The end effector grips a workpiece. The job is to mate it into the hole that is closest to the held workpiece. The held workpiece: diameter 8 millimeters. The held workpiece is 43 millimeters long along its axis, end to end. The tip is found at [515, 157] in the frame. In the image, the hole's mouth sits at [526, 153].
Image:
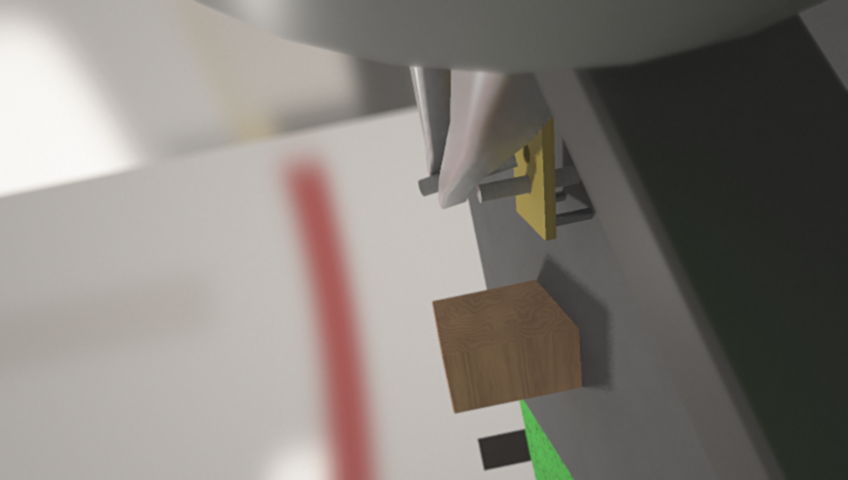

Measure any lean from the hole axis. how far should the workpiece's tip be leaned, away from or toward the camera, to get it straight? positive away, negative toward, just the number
+19°
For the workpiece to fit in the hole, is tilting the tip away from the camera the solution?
Yes
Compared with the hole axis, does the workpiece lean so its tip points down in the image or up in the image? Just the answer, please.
up
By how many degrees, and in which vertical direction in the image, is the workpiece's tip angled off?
7° up
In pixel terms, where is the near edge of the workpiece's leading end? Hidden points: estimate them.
[515, 157]
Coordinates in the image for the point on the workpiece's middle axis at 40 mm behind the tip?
[427, 186]
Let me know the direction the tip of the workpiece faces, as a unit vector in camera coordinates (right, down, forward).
[0.91, -0.25, -0.33]
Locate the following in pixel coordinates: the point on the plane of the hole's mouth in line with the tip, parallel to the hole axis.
[526, 155]
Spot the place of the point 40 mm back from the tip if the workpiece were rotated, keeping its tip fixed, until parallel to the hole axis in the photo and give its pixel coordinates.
[420, 176]
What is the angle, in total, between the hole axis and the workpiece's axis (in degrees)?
20°
